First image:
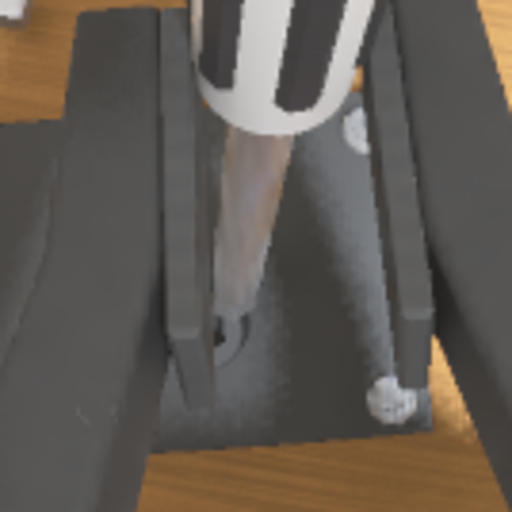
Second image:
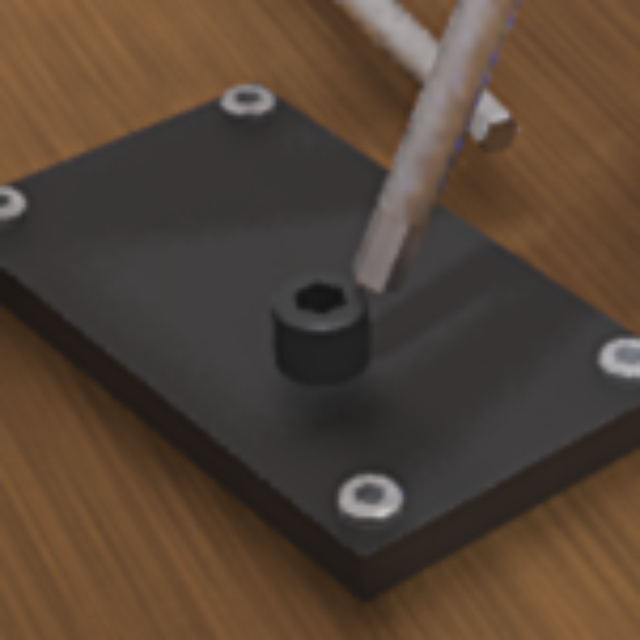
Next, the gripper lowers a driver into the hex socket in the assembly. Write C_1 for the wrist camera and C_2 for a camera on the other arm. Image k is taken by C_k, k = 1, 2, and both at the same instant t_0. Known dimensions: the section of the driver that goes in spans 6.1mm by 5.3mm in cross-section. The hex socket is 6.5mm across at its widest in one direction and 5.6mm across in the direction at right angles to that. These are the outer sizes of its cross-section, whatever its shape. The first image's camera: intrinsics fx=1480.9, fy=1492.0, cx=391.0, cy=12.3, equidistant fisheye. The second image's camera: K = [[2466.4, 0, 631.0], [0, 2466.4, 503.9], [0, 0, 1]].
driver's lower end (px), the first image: [232, 299]
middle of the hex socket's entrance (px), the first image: [203, 331]
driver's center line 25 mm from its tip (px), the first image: [240, 251]
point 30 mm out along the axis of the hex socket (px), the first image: [169, 362]
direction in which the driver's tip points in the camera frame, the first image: [-0.14, 0.40, 0.90]
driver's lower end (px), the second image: [375, 280]
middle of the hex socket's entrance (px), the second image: [320, 298]
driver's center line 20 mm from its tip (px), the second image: [436, 132]
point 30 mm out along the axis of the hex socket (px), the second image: [308, 66]
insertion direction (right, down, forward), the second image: [-0.04, 0.76, 0.65]
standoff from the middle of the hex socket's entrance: 3 mm
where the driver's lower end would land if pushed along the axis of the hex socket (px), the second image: [376, 302]
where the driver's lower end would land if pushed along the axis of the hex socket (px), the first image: [235, 297]
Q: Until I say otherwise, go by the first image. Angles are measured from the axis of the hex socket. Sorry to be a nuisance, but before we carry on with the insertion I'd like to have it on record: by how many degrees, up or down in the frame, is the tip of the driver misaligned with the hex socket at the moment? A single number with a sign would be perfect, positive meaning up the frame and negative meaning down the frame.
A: -19°
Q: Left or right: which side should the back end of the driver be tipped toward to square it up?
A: Left
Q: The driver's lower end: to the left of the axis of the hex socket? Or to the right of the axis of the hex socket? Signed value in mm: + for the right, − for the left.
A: 4
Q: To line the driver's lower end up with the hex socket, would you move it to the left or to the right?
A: left
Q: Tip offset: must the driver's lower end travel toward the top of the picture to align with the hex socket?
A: no
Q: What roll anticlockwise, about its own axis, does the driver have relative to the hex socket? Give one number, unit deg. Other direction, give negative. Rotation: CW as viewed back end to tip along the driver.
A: -1
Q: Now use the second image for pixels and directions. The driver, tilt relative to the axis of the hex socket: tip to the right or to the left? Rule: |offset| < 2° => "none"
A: left
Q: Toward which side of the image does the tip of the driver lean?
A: Left
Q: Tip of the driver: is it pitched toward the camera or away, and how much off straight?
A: Toward, 3°
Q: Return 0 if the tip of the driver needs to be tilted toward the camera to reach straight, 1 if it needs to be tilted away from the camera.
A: 1
